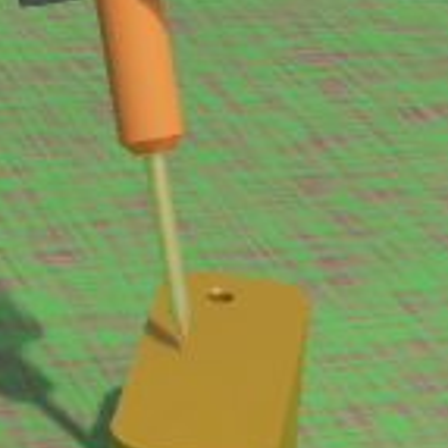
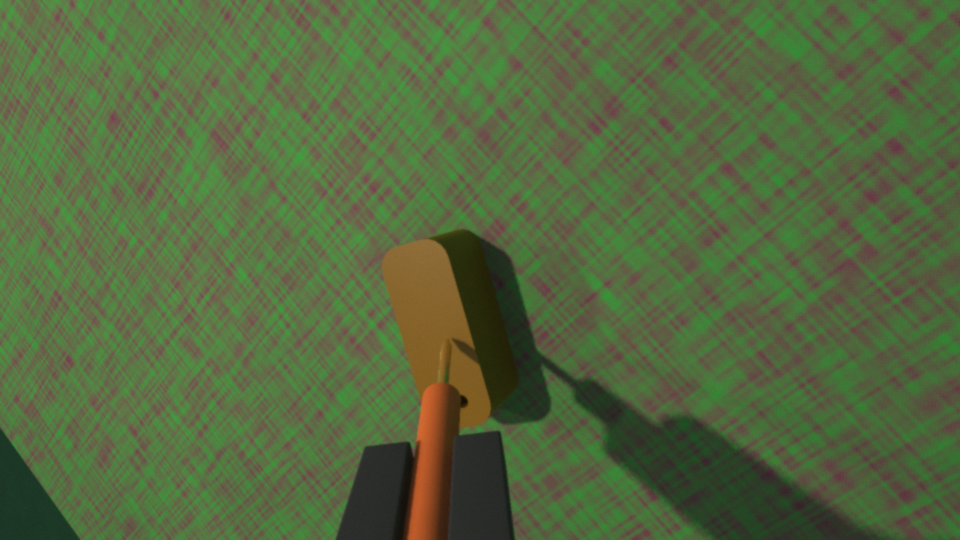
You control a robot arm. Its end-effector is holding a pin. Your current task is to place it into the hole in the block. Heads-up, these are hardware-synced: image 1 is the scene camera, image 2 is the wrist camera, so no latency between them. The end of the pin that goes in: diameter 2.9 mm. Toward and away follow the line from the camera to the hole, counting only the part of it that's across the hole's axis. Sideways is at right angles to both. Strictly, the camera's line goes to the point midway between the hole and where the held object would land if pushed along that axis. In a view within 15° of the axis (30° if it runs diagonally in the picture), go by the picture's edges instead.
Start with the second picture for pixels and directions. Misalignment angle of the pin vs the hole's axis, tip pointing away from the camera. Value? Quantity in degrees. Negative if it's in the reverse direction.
+8
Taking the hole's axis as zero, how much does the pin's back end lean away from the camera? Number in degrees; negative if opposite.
-8
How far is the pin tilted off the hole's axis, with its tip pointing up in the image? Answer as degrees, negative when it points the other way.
+25
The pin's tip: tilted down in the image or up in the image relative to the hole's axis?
up
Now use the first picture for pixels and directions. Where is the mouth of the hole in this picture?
(219, 295)
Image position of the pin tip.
(185, 342)
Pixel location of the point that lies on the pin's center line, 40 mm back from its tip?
(137, 53)
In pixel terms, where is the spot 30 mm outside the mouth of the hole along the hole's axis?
(236, 100)
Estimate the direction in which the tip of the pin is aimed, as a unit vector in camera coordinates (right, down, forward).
[0.17, 0.98, -0.12]
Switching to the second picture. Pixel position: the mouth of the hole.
(461, 402)
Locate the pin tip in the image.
(447, 338)
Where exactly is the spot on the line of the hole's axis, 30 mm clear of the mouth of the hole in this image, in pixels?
(410, 448)
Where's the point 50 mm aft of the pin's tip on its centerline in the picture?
(435, 461)
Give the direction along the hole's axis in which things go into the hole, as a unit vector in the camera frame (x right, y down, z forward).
[0.38, -0.17, 0.91]
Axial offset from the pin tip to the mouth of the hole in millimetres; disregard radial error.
1.6 mm
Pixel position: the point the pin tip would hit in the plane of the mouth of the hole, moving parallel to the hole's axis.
(449, 336)
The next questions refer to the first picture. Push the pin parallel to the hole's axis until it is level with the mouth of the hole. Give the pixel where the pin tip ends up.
(184, 353)
